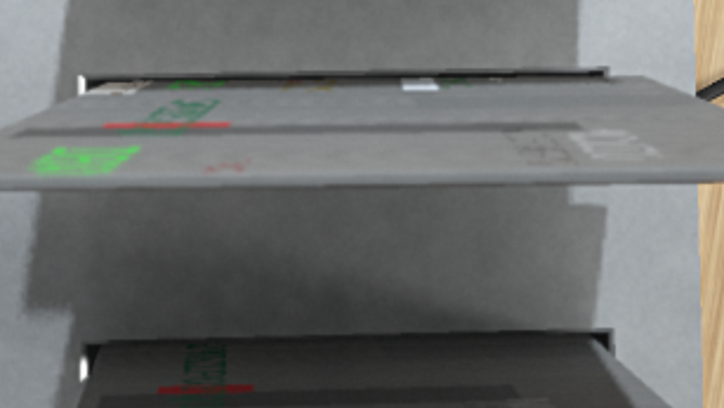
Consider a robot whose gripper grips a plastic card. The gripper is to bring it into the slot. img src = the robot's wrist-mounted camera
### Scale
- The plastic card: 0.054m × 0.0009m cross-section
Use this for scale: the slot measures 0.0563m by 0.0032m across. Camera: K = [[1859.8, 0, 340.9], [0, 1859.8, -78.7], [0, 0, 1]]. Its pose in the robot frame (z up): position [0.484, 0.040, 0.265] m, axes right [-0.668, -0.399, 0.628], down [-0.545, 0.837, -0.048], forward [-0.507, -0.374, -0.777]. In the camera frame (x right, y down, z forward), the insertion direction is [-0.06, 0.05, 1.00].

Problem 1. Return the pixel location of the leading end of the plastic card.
[375, 83]
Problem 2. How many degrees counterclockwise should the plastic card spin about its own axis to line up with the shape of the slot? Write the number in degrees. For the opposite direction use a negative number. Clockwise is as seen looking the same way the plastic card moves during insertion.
0
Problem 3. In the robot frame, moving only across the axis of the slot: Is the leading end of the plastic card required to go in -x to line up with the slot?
no
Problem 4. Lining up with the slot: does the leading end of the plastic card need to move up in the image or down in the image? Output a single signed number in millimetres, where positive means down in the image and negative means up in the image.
1.2
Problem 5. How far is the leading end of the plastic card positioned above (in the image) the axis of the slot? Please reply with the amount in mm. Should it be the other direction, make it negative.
1.2
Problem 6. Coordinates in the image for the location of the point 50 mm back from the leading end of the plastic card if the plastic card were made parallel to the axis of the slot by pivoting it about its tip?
[428, 106]
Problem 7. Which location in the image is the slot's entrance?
[346, 90]
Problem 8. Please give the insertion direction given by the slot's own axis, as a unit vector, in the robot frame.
[-0.49, -0.31, -0.81]
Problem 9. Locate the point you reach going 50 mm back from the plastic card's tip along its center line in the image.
[376, 124]
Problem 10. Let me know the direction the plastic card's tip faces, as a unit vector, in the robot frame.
[-0.53, -0.36, -0.77]
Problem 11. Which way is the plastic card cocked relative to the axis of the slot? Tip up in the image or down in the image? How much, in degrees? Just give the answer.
up, 1°
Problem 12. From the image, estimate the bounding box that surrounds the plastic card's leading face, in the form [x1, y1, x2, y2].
[123, 75, 629, 90]
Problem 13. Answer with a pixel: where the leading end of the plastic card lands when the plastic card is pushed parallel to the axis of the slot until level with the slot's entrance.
[366, 79]
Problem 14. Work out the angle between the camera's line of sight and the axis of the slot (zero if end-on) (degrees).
4°
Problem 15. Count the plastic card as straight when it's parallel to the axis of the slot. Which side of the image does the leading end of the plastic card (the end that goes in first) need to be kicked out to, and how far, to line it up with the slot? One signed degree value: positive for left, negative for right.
4°
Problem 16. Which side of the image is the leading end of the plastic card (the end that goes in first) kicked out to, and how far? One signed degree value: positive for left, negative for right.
-4°
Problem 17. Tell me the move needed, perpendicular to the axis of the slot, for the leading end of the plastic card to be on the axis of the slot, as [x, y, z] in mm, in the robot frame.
[0.9, 1.9, -1.3]
